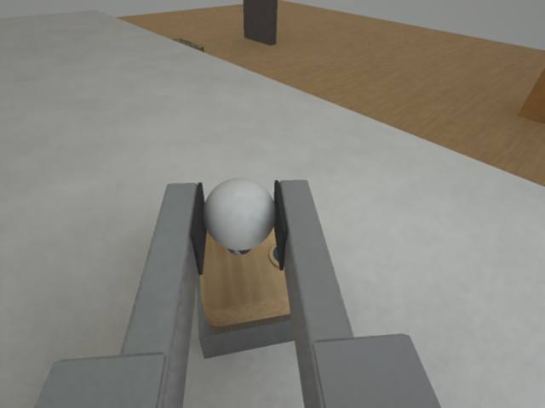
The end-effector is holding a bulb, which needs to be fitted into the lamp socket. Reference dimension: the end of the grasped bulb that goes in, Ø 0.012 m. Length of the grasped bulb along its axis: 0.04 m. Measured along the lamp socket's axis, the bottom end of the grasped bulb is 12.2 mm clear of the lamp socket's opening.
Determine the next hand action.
Swing the bulb's rear end 4° to the left and 19° away from the viewer, pivoting on its lower end. Move the bulb 21.5 mm to the right and 4.9 mm away from the viewer. Then guide it straight in.
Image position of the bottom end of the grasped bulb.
(239,243)
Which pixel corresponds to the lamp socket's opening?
(286,253)
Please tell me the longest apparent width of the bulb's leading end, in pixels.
26
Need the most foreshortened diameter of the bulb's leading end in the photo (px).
24
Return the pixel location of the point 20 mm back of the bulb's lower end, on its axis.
(239,222)
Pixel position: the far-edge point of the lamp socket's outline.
(286,243)
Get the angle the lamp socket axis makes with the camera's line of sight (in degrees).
40
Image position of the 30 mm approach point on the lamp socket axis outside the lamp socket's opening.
(291,206)
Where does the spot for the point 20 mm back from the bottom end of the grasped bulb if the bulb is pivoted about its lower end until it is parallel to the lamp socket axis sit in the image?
(237,209)
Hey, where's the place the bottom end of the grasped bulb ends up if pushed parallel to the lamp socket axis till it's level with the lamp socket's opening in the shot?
(240,260)
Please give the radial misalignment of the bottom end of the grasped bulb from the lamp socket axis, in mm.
22.1
